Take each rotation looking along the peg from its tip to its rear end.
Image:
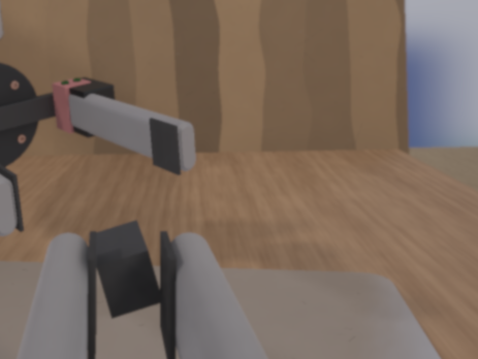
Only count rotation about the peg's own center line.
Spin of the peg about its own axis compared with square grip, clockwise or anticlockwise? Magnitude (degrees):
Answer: clockwise, 17 deg
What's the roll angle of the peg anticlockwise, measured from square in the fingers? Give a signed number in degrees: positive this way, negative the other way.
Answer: -17
